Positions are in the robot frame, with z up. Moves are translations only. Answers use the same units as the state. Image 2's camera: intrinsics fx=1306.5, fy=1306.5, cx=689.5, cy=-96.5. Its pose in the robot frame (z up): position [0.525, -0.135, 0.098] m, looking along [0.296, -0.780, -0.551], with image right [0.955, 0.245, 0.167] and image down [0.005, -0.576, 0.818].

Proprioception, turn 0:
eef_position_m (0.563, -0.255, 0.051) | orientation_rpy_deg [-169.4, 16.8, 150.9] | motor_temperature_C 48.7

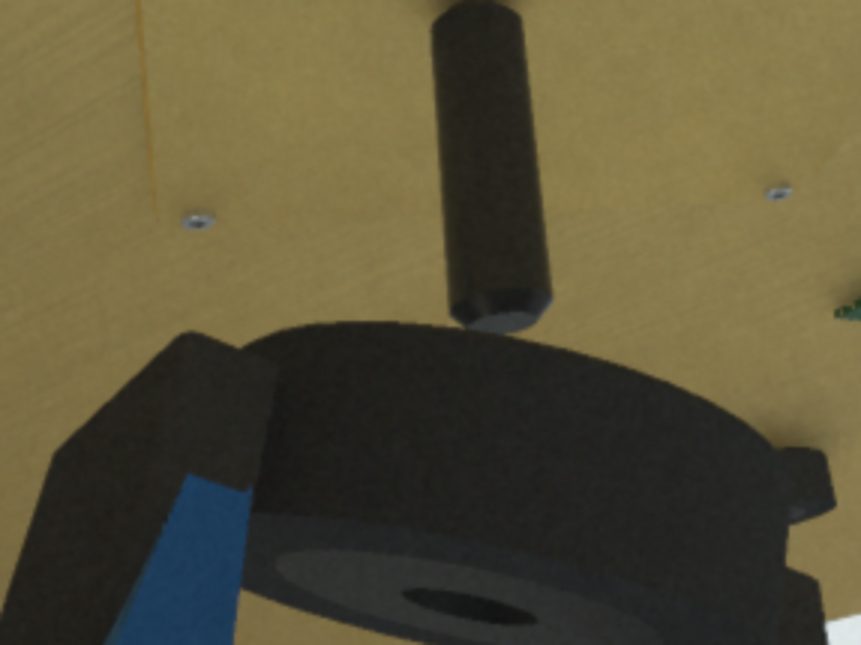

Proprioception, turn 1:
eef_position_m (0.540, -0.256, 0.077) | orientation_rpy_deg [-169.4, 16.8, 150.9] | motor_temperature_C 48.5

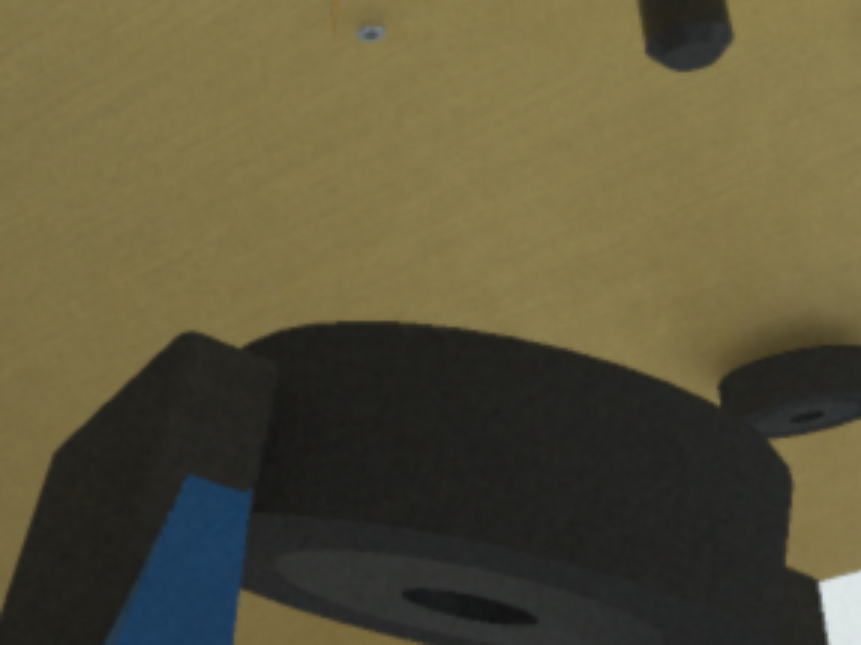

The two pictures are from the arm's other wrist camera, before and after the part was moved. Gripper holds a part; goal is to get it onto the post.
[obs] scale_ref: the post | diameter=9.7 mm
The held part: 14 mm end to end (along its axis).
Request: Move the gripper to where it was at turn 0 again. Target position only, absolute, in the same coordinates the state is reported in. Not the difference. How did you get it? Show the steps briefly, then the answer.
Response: Now at (0.540, -0.256, 0.077)
Move by (0.023, 0.001, -0.026)
x: 0.540 + 0.023 = 0.563
y: -0.256 + 0.001 = -0.255
z: 0.077 - 0.026 = 0.051
Final answer: (0.563, -0.255, 0.051)

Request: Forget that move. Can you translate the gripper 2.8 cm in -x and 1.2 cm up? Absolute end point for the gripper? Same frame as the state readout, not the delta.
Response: (0.512, -0.256, 0.089)
